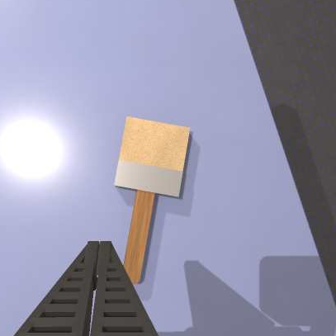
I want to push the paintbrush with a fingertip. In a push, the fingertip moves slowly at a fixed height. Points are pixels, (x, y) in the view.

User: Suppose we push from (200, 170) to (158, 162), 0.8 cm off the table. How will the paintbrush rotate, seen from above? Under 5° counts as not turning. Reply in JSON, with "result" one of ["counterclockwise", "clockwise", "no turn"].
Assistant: {"result": "counterclockwise"}
